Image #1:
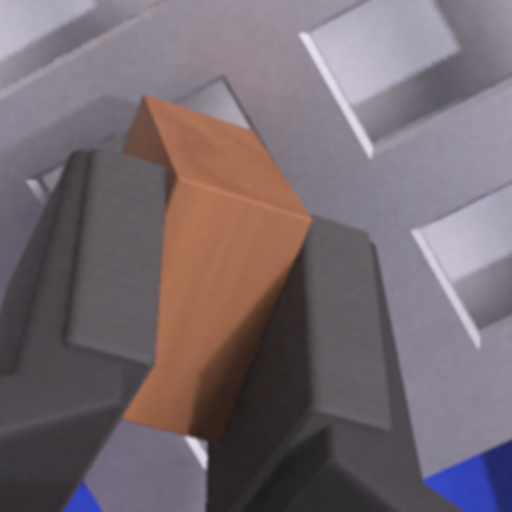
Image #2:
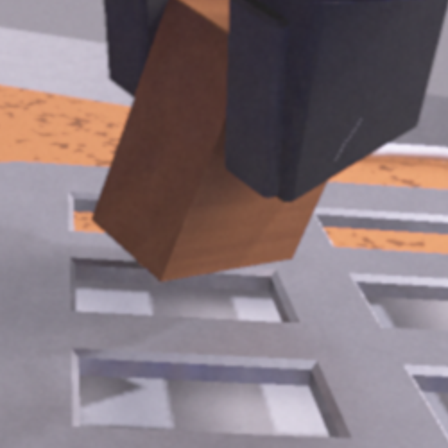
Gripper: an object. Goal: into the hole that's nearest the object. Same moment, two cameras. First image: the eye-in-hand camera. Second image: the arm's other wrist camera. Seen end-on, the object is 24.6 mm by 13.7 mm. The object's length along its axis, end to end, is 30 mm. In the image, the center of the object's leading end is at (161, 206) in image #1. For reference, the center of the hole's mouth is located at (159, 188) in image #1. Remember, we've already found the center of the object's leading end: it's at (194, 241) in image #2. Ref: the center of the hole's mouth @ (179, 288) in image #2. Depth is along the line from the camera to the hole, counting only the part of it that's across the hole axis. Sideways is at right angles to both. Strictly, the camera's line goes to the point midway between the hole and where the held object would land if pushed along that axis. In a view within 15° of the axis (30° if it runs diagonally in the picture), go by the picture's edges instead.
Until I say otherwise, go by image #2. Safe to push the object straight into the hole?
No. Tilt the object's back end 14.1° to the left and 6.4° further from the camera, pivoting on its leading end. Twist it 38.7° clockwise, as seen from its back end. Move the object 1.2 mm to the left. Then push it straight in.
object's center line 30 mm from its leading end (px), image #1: (199, 315)
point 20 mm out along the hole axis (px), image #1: (131, 248)
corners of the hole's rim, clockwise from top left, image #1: (34, 182), (221, 82), (286, 194), (100, 289)
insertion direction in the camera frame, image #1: [0.09, -0.22, 0.97]
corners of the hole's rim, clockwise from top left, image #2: (75, 259), (271, 271), (292, 320), (77, 308)
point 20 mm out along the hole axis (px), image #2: (195, 140)
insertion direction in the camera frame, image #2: [-0.09, 0.93, 0.36]
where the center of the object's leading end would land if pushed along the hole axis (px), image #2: (188, 290)
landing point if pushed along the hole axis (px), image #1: (169, 188)
